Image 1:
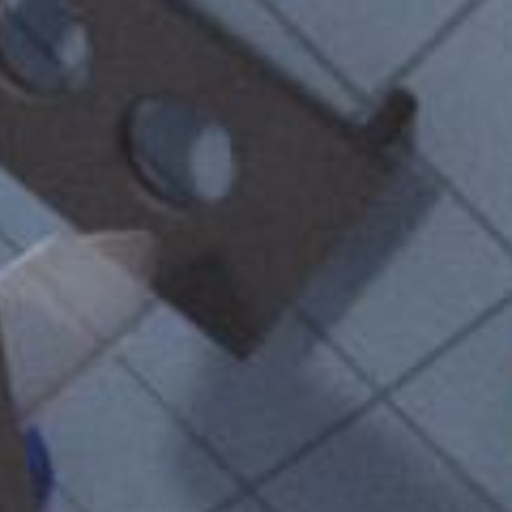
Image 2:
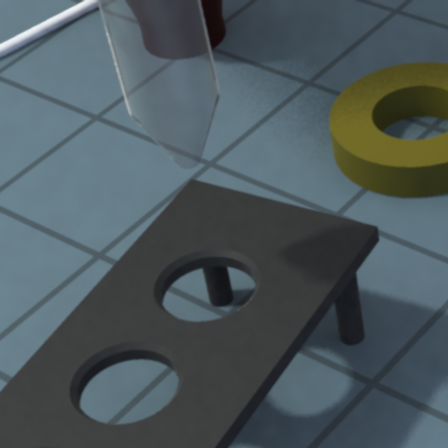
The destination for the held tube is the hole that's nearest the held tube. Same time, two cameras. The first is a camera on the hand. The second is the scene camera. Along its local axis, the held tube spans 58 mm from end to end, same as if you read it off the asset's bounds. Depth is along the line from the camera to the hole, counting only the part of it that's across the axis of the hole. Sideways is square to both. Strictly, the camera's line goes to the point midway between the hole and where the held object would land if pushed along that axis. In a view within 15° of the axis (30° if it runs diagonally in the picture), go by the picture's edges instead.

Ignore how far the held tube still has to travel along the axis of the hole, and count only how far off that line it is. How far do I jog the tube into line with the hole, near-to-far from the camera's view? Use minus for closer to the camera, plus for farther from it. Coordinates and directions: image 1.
+4.9 mm
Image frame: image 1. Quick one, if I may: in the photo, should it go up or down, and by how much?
Up, 6.1 mm
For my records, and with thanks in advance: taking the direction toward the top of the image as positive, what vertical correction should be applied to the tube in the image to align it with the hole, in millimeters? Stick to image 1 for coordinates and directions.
+6.1 mm
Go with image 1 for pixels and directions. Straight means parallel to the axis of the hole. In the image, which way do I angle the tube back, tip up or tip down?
Tip up
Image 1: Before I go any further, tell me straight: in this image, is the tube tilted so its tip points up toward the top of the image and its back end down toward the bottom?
No
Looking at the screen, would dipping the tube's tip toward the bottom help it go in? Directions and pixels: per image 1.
No
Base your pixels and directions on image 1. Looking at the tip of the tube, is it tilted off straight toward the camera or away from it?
Toward
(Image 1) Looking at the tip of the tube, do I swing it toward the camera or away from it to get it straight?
Away
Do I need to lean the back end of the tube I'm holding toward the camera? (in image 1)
Yes.
